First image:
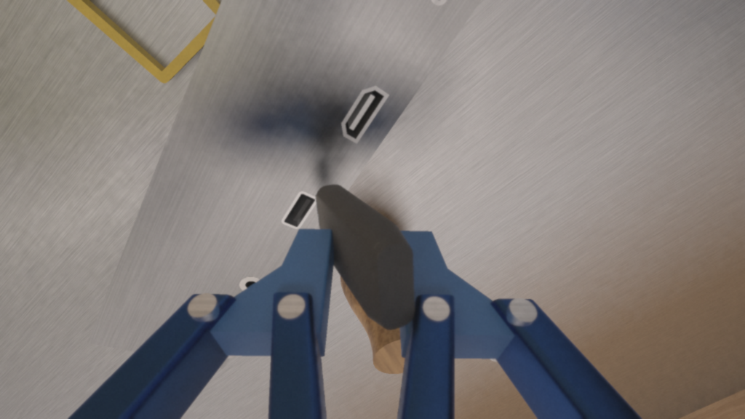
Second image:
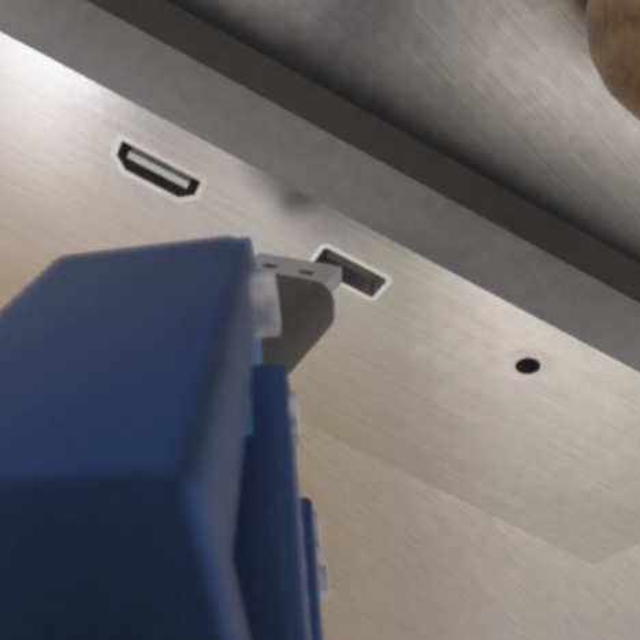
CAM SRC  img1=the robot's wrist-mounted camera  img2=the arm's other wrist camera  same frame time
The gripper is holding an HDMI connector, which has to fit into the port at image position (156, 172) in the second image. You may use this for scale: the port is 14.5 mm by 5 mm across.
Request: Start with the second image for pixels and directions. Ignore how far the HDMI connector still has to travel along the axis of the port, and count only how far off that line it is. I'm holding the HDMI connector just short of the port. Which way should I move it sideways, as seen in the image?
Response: Left.
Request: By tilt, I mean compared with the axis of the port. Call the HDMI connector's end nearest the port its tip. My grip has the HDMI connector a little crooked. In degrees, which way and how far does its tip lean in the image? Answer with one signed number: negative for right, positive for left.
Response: -21°
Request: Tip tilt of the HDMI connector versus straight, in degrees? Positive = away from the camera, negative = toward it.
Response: +4°
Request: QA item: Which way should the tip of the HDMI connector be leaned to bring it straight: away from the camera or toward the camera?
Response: The tip should be leaned 4° toward the camera.
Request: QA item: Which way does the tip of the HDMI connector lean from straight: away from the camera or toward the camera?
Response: The tip leans 4° away from the camera.
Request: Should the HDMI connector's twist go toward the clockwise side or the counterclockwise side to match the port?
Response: clockwise
